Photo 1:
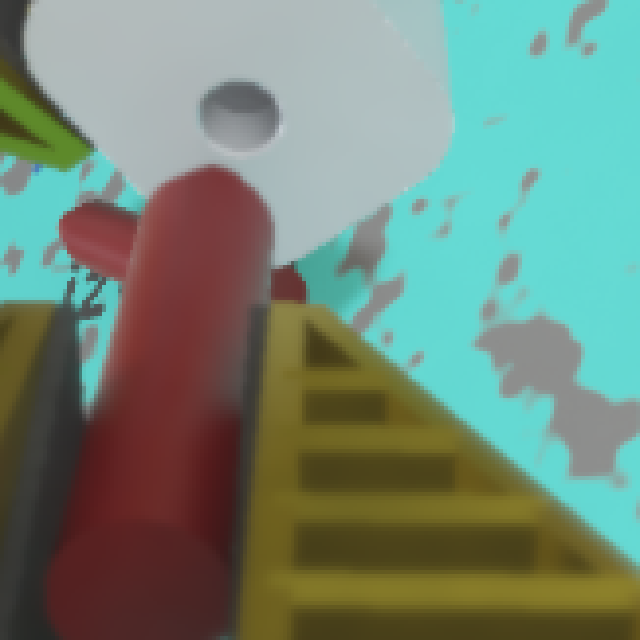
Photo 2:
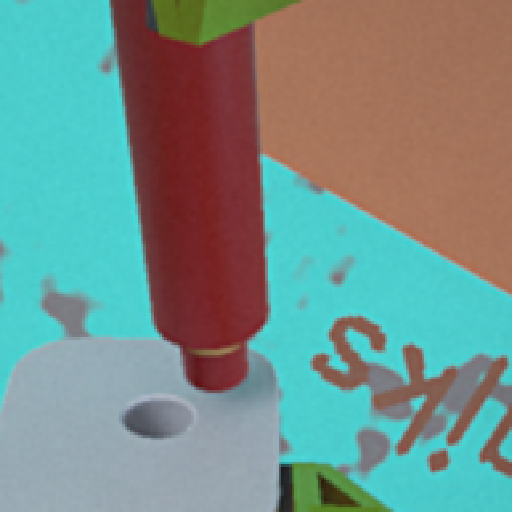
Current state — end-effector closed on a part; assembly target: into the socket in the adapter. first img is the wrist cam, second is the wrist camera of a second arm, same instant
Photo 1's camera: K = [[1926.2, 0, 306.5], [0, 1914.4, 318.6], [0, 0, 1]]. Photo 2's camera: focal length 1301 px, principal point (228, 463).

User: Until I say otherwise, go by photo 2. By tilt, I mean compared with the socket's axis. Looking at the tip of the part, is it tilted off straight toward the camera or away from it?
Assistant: Away

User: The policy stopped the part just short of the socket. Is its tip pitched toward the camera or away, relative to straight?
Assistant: Its tip is pitched away from the camera.

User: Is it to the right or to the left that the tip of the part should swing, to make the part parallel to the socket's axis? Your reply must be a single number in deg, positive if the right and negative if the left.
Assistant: -5

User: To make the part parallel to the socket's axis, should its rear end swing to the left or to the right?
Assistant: right

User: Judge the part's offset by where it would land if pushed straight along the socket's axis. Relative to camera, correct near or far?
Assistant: Near

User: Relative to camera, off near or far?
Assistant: Far

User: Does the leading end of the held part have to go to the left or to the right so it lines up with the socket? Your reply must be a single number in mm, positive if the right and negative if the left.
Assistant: -4.7
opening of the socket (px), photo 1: (240, 119)
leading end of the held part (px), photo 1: (213, 197)
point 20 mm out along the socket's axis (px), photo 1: (225, 275)
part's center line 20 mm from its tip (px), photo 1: (190, 326)
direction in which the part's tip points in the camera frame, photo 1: [0.03, -0.45, 0.89]
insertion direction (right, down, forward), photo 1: [0.02, -0.57, 0.82]
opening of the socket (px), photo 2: (158, 415)
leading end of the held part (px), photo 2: (216, 372)
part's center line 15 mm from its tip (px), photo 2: (201, 212)
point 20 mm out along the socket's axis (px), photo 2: (151, 183)
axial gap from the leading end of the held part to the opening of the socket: 2.4 mm
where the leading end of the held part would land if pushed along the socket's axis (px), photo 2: (216, 396)
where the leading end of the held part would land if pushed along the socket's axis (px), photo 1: (215, 180)
